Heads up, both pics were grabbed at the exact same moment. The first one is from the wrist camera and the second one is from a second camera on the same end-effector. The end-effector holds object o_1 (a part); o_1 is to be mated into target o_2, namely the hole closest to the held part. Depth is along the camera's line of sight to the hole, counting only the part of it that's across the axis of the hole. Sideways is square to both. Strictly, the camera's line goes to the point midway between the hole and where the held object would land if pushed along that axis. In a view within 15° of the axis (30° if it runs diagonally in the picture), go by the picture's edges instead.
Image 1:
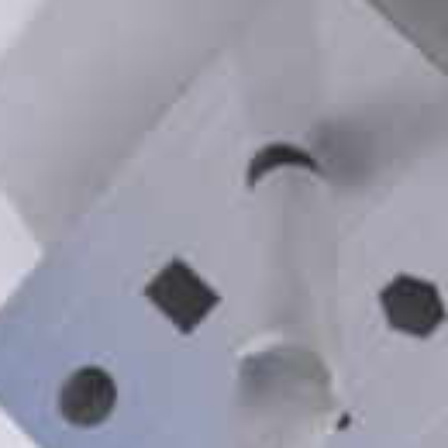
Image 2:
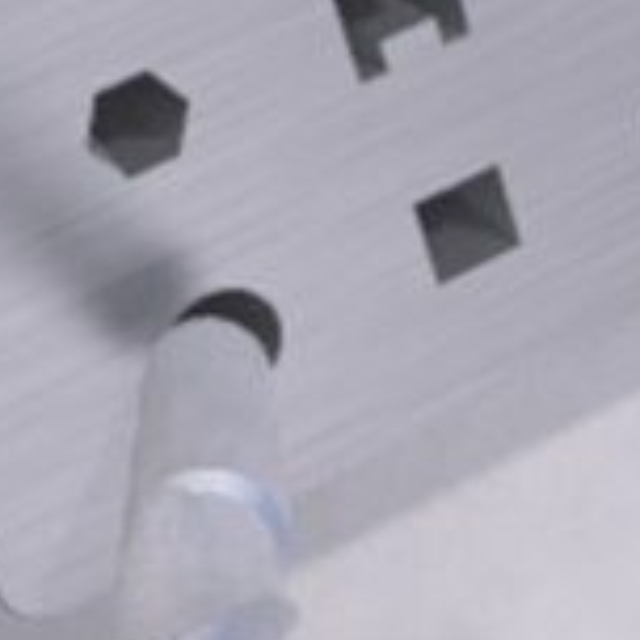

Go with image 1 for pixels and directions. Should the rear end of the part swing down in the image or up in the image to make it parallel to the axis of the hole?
up
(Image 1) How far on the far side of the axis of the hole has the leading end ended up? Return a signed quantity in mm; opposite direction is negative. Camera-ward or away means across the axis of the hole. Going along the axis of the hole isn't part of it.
-4
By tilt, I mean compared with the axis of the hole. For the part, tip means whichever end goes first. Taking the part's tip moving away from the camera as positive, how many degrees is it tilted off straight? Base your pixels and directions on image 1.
14.4°
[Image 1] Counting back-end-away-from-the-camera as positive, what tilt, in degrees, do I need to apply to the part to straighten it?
14.4 degrees
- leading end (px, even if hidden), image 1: (292, 201)
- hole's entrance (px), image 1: (285, 182)
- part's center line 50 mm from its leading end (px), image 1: (286, 420)
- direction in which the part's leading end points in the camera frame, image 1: [0.00, -0.27, 0.96]
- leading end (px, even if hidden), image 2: (207, 378)
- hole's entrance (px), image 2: (224, 345)
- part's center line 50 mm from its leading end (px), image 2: (206, 600)
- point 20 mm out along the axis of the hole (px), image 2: (304, 446)
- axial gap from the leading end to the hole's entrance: 8 mm
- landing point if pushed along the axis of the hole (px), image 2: (180, 341)
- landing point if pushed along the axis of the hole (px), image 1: (314, 178)
